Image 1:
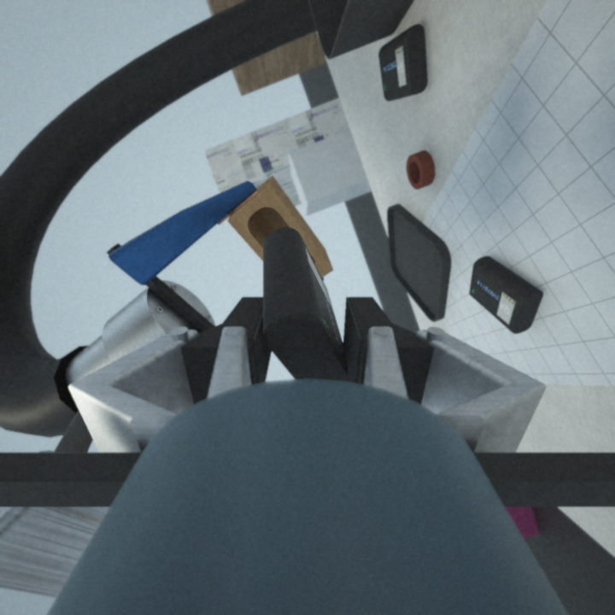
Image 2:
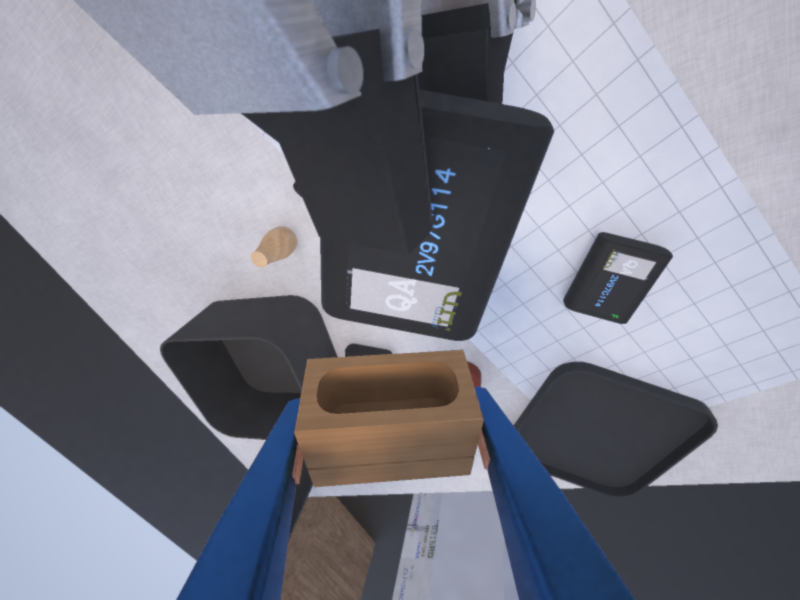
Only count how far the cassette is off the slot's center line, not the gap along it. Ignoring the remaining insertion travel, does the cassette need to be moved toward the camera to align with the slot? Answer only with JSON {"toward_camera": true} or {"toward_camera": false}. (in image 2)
{"toward_camera": true}
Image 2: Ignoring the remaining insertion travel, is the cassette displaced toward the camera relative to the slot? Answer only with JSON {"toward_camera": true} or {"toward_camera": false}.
{"toward_camera": false}
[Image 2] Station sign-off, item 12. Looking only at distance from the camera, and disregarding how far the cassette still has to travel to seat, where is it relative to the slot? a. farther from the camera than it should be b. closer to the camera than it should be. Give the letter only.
a
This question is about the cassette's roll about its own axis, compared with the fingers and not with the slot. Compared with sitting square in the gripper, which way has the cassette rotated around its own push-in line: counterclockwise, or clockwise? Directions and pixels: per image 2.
It has rotated counterclockwise, by 23 degrees.
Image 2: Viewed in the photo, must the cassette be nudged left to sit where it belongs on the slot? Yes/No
Yes
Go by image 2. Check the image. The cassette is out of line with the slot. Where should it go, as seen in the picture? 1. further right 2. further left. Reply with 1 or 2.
2
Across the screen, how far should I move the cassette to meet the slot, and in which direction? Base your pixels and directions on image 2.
5.0 mm to the left
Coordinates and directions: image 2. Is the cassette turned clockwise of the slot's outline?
Yes.
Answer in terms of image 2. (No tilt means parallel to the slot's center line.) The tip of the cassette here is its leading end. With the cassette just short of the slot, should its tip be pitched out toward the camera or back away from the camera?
Out toward the camera
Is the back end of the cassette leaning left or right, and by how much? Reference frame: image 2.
Right, 8°
